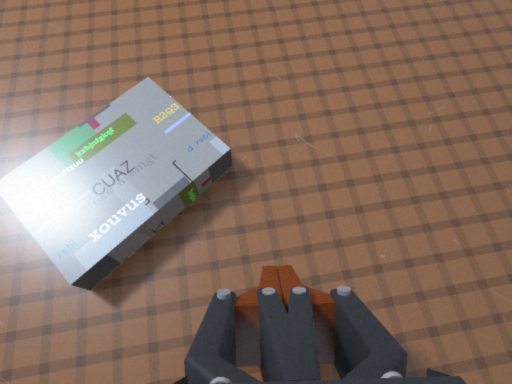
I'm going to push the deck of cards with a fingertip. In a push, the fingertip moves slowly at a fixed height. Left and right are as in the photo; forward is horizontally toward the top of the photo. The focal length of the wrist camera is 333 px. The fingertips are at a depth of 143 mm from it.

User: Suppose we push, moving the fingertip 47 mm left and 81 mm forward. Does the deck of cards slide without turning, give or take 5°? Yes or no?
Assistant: No
